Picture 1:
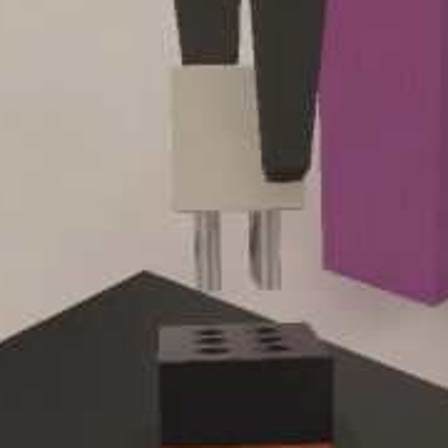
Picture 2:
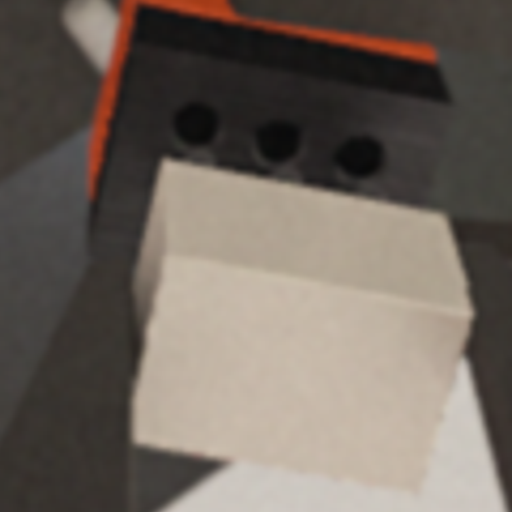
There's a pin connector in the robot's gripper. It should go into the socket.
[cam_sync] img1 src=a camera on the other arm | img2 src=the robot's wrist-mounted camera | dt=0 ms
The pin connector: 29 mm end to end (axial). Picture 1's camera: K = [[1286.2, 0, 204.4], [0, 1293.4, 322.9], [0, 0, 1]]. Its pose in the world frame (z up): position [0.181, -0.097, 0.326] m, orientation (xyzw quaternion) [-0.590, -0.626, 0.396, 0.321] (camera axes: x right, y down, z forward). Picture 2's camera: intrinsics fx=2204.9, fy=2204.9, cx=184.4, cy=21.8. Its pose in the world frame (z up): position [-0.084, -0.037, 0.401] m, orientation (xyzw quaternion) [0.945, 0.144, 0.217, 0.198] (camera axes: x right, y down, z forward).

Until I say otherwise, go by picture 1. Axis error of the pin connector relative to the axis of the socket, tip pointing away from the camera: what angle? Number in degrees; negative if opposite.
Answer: 0
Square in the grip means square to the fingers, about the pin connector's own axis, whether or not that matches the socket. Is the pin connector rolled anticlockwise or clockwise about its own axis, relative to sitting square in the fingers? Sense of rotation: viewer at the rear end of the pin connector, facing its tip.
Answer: clockwise
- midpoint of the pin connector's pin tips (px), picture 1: (236, 282)
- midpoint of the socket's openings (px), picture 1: (239, 340)
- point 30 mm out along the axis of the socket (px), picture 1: (234, 124)
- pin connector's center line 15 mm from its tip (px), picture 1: (233, 174)
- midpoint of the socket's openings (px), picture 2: (269, 182)
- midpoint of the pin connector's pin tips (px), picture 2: (274, 221)
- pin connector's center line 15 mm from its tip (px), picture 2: (285, 296)
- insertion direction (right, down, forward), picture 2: [-0.03, -0.34, 0.94]
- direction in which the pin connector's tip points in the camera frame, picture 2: [-0.02, -0.34, 0.94]
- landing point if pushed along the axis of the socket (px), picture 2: (268, 184)
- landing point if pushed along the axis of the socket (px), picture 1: (237, 340)
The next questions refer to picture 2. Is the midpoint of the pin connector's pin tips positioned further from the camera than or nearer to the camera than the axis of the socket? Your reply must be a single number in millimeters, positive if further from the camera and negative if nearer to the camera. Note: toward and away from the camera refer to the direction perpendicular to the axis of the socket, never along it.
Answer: 0.2
